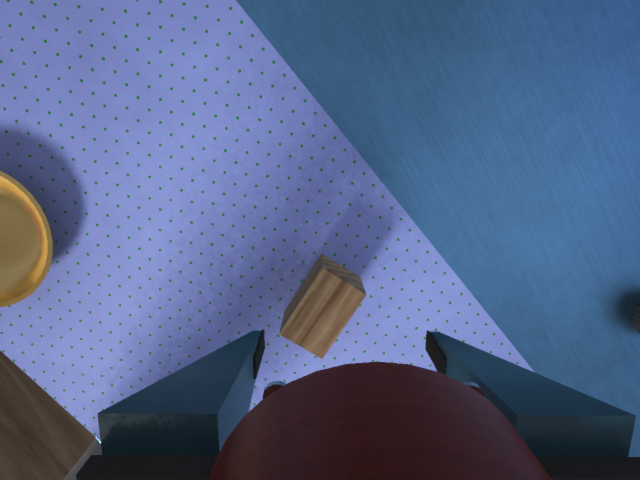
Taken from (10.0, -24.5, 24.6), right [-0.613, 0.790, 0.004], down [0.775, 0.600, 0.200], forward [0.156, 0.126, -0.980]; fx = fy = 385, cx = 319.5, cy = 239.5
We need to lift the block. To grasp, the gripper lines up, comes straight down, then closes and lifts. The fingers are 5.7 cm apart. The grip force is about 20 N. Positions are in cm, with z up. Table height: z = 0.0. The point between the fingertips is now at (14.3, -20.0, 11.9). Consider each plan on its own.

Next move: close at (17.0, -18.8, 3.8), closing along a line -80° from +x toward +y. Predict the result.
The fingers miss it, and close on air.

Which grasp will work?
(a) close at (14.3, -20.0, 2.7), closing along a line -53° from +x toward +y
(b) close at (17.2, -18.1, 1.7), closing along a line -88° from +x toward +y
(b)

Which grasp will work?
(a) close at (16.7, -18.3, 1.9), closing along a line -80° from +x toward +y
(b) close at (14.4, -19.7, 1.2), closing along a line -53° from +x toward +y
(a)

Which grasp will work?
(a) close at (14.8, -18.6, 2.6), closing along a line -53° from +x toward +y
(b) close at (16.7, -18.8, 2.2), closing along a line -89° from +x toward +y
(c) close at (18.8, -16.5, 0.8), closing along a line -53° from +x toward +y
(b)

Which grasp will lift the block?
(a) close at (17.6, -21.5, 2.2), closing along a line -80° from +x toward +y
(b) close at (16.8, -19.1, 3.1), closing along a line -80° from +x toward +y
(b)
